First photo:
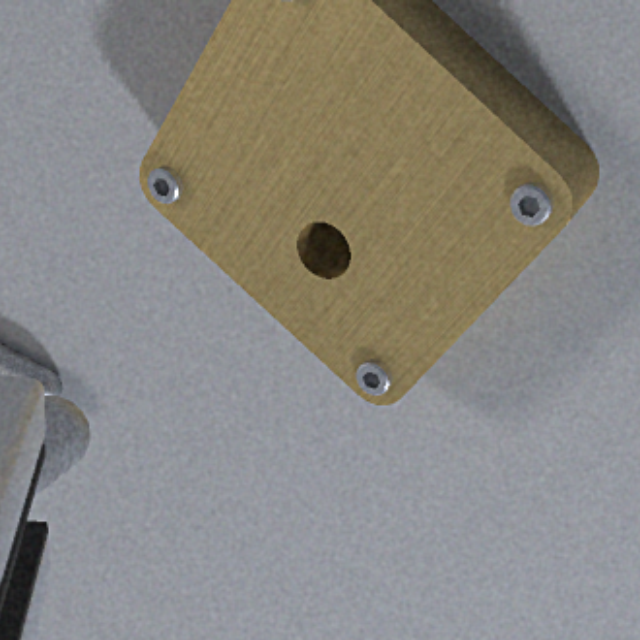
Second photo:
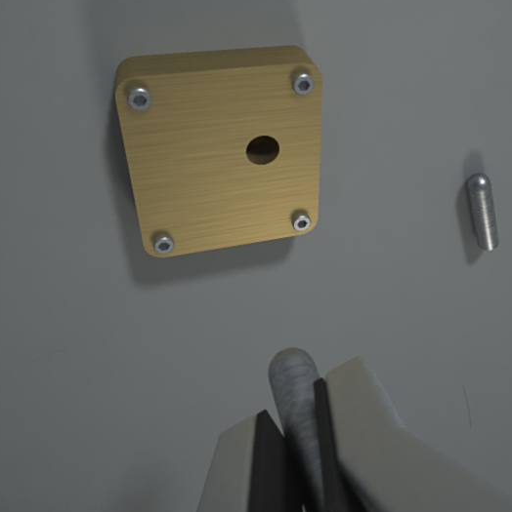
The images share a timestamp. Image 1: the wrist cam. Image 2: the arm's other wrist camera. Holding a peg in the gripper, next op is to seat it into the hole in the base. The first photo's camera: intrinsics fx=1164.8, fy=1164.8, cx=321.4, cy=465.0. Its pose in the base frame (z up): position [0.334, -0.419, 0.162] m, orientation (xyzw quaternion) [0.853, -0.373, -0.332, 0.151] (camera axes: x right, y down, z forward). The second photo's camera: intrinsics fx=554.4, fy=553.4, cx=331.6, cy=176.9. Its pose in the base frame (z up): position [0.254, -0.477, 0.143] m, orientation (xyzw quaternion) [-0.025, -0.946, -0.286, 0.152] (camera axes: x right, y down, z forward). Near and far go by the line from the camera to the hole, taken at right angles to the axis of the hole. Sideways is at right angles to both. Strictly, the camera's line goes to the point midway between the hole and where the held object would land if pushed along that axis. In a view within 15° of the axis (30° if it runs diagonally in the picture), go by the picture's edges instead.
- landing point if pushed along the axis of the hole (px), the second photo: (227, 158)
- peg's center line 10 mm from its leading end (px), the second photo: (302, 403)
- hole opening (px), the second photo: (262, 150)
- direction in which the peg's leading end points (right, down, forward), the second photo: [-0.32, -0.57, 0.76]

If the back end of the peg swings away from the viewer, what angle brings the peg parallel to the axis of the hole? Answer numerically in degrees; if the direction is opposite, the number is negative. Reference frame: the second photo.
-3

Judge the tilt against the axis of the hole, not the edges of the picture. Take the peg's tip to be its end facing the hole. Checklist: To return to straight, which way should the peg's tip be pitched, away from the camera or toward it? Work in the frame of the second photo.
The tip should be pitched 3° away from the camera.
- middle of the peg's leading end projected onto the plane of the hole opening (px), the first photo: (350, 202)

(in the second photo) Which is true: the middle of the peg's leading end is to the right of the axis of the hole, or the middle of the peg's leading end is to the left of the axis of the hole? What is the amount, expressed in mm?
left, 9.7 mm

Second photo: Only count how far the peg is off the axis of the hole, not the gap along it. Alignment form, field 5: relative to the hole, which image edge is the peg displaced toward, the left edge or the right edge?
Left edge
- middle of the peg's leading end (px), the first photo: (75, 417)
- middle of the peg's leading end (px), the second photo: (286, 353)
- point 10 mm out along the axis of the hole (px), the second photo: (270, 169)
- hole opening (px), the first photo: (323, 250)
